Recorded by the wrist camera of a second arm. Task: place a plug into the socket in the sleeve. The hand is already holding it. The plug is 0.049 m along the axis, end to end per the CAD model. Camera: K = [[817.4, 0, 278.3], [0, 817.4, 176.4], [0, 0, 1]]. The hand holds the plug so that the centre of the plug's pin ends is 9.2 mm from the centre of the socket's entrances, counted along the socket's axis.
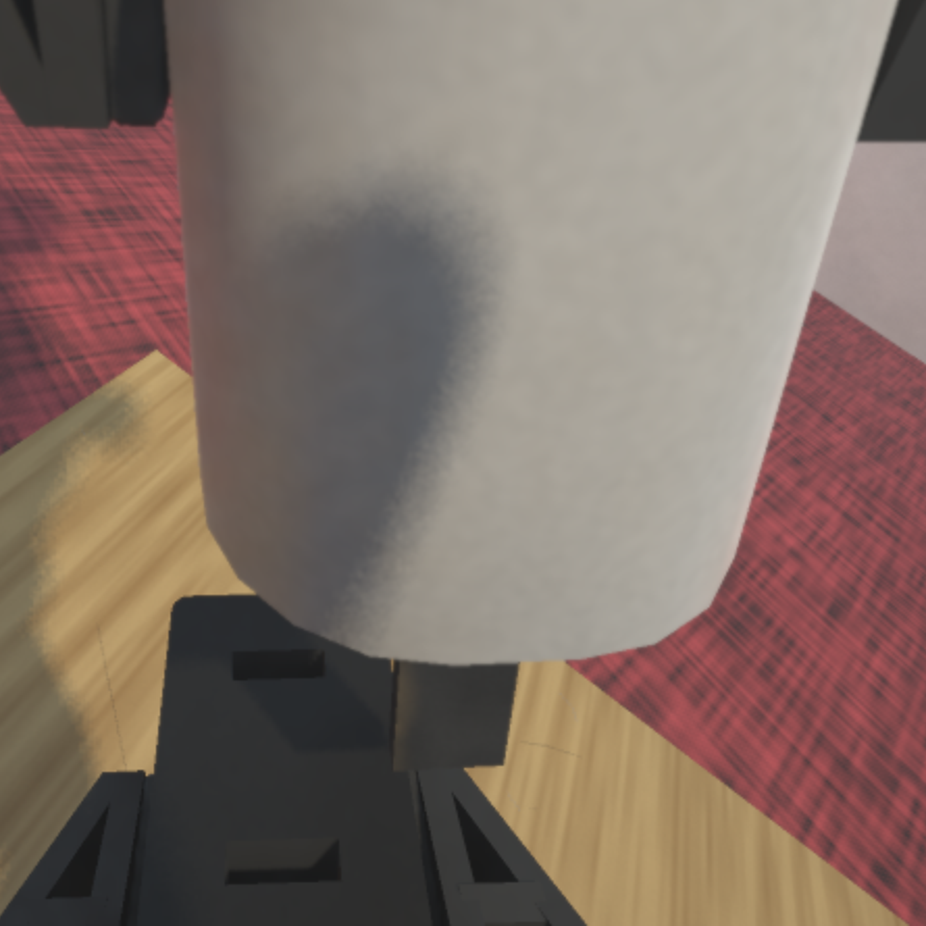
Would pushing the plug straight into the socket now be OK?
Not yet. Move the plug 9.3 mm left and 1.5 mm towards the camera. Then guide it straight in.
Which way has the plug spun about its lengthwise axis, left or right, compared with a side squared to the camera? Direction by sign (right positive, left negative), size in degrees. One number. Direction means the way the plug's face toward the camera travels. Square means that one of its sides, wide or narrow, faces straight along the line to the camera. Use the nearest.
15
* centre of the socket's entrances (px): (280, 752)
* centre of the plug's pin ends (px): (423, 654)
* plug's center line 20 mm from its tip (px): (443, 407)
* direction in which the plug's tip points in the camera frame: [0.02, 0.91, 0.41]
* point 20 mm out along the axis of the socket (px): (275, 539)
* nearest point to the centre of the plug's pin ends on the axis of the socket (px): (278, 662)
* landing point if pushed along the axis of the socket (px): (415, 744)
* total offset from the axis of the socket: 9.4 mm
